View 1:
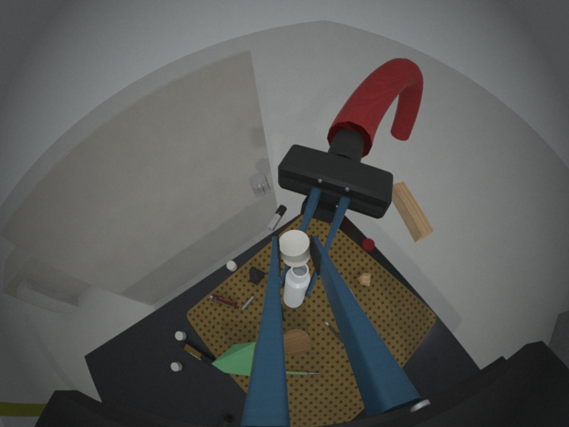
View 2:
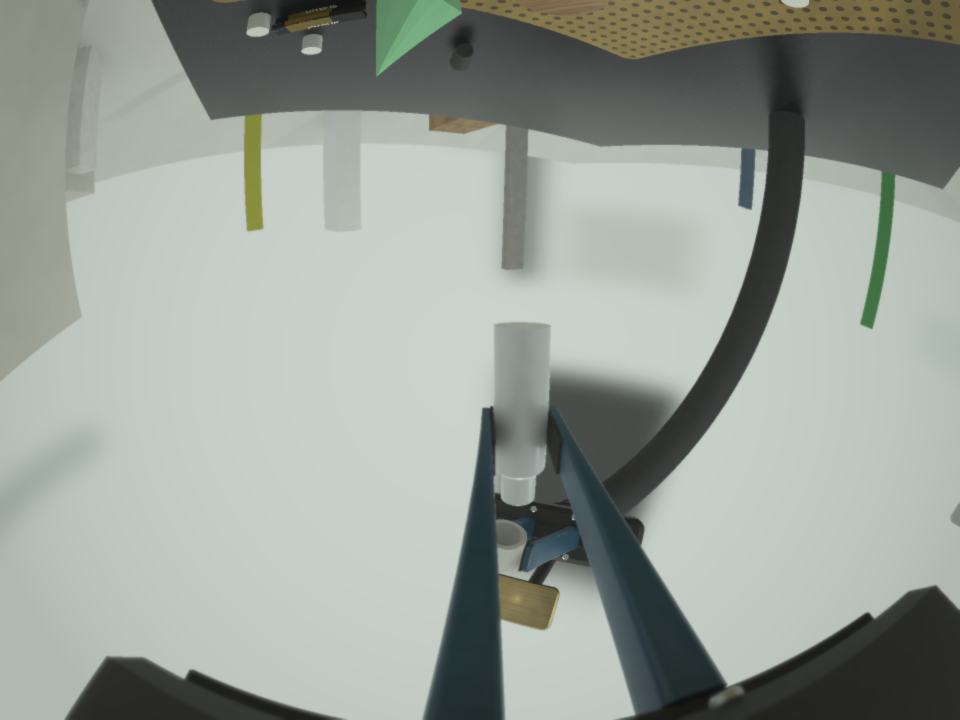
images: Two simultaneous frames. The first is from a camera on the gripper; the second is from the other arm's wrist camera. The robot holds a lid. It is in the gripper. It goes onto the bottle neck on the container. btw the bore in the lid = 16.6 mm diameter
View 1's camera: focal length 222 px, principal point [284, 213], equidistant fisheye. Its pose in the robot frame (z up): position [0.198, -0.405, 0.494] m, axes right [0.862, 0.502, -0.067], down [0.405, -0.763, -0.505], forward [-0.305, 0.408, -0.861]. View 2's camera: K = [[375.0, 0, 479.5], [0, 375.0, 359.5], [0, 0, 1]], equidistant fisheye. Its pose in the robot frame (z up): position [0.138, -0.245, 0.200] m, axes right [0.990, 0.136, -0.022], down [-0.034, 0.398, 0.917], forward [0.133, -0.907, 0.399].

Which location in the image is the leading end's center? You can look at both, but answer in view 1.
[296, 254]

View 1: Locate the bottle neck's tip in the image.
[299, 269]

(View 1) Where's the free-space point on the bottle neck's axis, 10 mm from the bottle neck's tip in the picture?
[301, 263]

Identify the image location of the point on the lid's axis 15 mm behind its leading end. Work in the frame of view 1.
[293, 243]

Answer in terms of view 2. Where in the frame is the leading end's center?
[505, 533]

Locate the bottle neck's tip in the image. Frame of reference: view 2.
[517, 497]

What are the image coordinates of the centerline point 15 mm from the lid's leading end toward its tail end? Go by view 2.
[499, 555]

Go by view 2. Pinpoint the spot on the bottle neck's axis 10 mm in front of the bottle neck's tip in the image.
[516, 515]

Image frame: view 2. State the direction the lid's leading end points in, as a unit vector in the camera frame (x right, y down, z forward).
[0.15, -0.95, -0.28]

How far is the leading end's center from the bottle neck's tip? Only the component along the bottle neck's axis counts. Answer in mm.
20.9 mm

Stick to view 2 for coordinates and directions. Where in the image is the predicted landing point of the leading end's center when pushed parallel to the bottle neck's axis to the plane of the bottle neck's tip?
[506, 497]

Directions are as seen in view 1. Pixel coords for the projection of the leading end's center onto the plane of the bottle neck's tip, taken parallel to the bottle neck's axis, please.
[294, 267]

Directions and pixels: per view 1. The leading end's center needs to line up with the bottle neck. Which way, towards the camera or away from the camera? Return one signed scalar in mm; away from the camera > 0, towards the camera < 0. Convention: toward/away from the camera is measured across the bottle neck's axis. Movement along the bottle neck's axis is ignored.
-0.9

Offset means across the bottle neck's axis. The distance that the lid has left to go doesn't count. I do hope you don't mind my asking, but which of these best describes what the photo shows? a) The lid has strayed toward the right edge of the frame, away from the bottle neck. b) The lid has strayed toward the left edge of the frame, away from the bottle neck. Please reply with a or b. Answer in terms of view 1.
b

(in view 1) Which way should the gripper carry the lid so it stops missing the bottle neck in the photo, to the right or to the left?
It should carry it to the right.

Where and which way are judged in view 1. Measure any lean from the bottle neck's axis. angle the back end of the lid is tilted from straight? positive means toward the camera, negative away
+2.5°

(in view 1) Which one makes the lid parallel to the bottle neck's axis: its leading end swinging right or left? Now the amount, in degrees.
Left, 9.8°

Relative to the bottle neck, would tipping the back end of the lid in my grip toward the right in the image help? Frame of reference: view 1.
Yes
